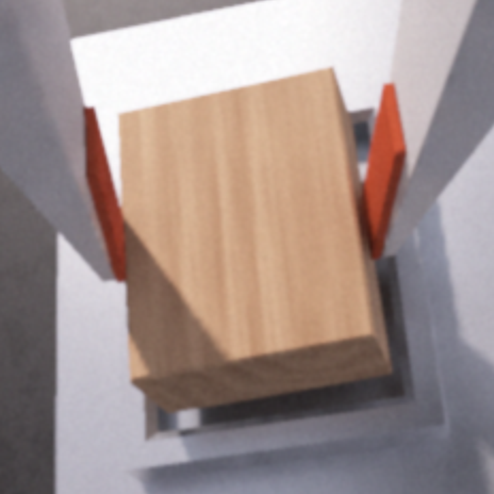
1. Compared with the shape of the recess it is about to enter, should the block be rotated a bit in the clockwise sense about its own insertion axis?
Yes

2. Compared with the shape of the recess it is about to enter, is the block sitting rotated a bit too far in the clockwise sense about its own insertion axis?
No

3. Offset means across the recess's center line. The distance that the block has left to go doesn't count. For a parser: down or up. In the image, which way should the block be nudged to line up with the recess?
down
